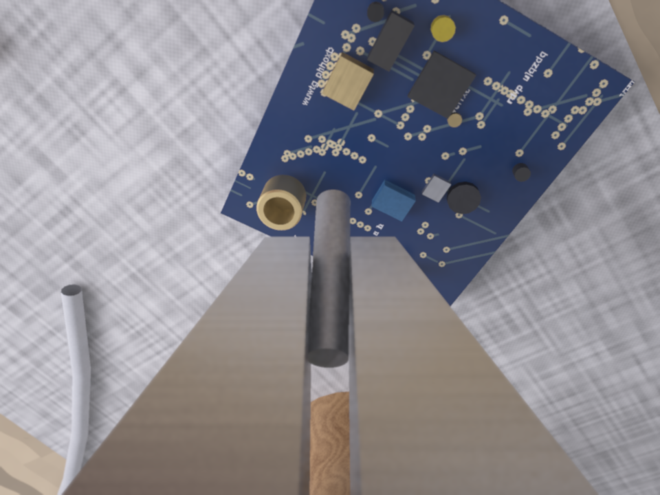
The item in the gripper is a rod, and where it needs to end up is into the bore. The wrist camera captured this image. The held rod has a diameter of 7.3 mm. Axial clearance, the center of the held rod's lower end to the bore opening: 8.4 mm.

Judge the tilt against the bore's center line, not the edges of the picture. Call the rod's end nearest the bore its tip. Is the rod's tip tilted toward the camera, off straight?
Yes.

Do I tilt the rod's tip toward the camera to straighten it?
No.

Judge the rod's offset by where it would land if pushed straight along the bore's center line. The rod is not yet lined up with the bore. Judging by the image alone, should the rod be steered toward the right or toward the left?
Toward the left

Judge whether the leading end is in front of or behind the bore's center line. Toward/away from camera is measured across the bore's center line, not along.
In front

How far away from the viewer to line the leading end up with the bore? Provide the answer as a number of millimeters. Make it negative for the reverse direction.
10.6

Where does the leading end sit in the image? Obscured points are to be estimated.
(333, 201)

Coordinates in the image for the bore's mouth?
(278, 211)

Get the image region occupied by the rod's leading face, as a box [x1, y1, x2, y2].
[316, 189, 350, 213]

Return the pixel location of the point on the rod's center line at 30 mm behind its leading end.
(328, 323)

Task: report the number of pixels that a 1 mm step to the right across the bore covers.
4.2

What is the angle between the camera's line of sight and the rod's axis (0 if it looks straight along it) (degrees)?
46°

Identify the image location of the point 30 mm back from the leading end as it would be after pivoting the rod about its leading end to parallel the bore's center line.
(319, 283)

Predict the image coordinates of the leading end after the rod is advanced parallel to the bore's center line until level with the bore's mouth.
(336, 184)
